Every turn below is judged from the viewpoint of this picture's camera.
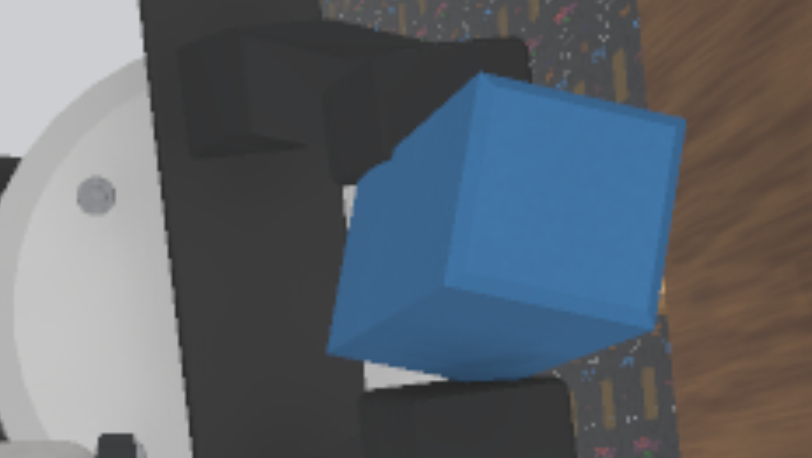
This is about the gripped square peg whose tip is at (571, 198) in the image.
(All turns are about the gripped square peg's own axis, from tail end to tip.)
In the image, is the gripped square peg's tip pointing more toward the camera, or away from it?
Toward
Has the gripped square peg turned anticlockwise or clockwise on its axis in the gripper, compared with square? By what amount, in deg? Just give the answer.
Clockwise, 18.2°
